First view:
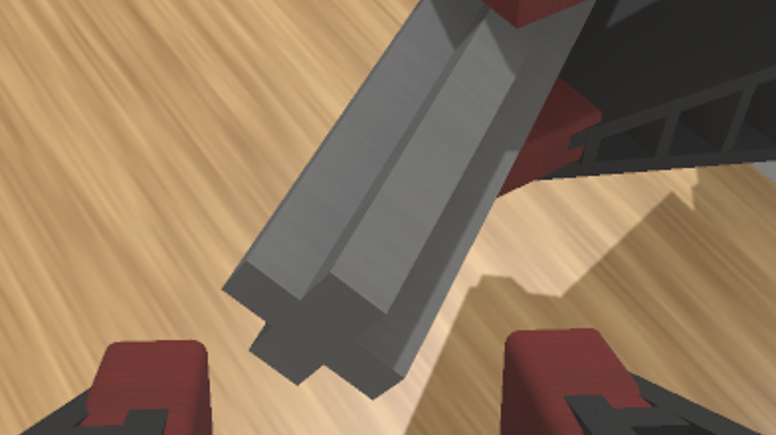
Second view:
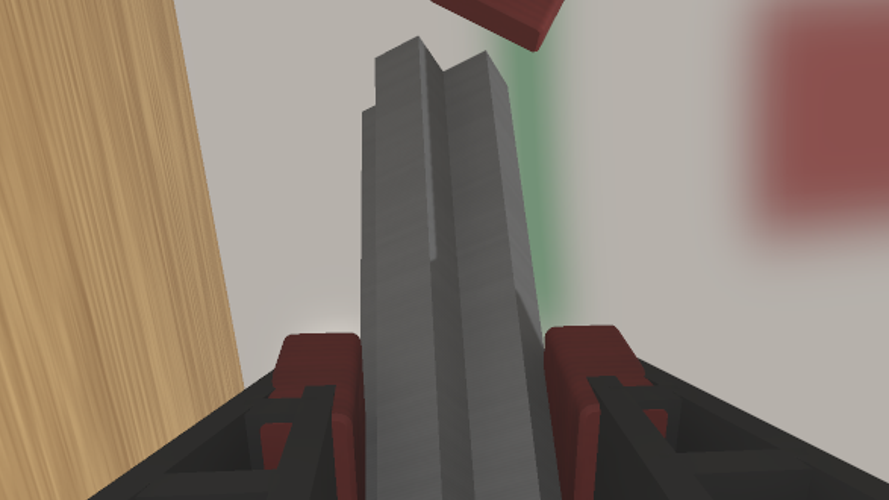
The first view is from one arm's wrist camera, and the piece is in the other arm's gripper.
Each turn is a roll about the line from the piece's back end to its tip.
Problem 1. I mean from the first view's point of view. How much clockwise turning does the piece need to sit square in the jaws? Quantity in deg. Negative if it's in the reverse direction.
-30.5
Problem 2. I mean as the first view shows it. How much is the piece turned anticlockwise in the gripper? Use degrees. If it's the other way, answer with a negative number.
-30.5
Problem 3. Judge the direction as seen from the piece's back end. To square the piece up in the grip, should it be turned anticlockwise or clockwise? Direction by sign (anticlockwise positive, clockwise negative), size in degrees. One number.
-30.5
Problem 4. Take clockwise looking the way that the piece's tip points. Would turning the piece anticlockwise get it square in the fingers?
No
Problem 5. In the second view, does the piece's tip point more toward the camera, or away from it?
Away
